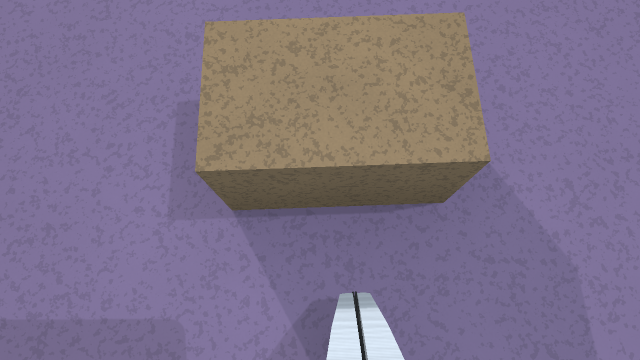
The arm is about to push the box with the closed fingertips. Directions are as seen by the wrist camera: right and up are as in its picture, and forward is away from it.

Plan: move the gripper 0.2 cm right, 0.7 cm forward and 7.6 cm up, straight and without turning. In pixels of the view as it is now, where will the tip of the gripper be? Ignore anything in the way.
(359, 80)

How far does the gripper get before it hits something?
About 3.4 cm
